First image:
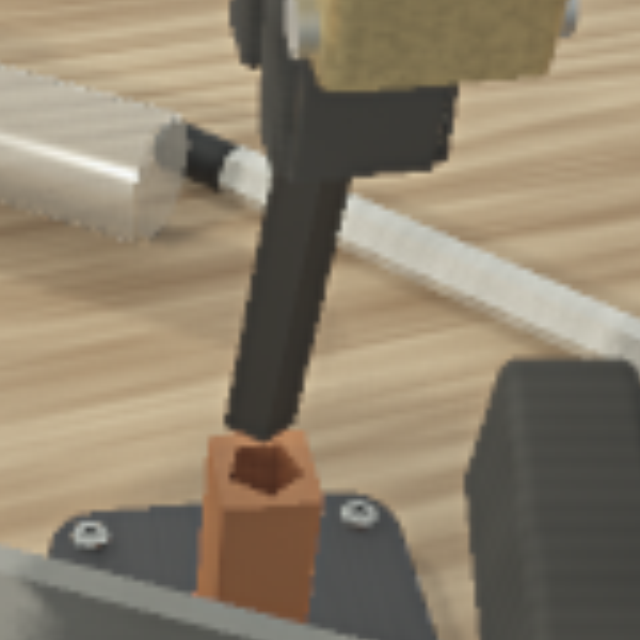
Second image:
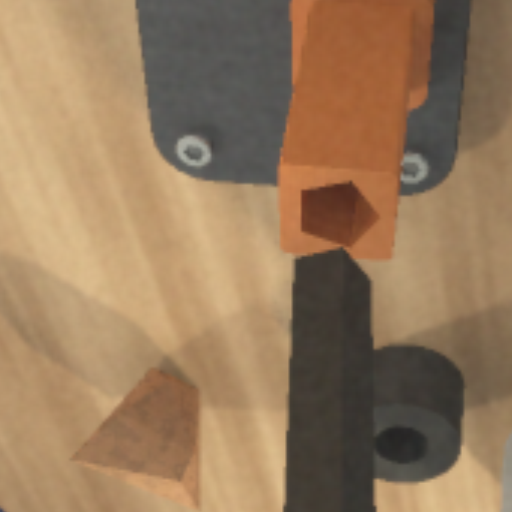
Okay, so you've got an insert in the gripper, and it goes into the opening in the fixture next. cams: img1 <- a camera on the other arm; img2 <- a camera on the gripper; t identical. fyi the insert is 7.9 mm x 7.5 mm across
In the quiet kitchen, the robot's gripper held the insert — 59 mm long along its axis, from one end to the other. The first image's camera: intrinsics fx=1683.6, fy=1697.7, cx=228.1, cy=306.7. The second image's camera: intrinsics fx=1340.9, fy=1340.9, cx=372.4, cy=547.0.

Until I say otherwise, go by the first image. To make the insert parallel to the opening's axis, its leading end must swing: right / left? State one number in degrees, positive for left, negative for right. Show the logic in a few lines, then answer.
Leading end at [257, 415]
30 mm back along its center line: [302, 199]
If it were straight, that would be at [279, 182]
The difference has a component of 24.2 px right
At about 10.5 px/mm, that's 24.2 / 10.5 = 2.3 mm
Its rear end leans asin(2.3 / 30) = 4° that way, so its leading end points left
So: -4
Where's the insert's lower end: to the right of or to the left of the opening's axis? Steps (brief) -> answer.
Leading end at [257, 415], opening at [264, 468]
Gap along the axis ≈ 7.9 mm
Pushed straight in, it lands at [251, 469]
Its miss has a component of 12.8 px left
Scale that way ≈ 9.1 px/mm
Offset = 12.8 / 9.1 = 1.4 mm
So: left
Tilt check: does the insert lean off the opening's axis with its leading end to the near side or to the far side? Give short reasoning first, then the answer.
Leading end at [257, 415]
30 mm back along its center line: [302, 199]
If it were straight, that would be at [279, 182]
The difference has a component of 13.1 px to the near side
At about 6.02 px/mm, that's 13.1 / 6.02 = 2.2 mm
Its rear end leans asin(2.2 / 30) = 4° that way, so its leading end points to the far side
So: far side
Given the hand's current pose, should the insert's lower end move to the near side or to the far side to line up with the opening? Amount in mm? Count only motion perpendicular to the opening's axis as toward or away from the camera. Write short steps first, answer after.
The first image: leading end at [257, 415], opening at [264, 468]
The second image: leading end at [328, 279], opening at [337, 214]
Let g be the gap along the axis, d the offset away from the first image's camera, and s the offset to the right in the first image
s ≈ -1.4 mm
In the first image it looks 5.4 mm out along the axis: 0.72 g + 0.69 d = 5.4
In the second image it looks 0.1 mm across the axis (right is positive): -0.99 d + 0.15 s = 0.1
Solving: g = 7.8 mm, d = -0.3 mm
So: far side, 0.3 mm
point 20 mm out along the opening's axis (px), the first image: [279, 326]
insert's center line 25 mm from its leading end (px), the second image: [326, 469]
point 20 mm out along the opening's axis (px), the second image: [316, 358]
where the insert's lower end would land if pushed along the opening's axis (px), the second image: [336, 225]
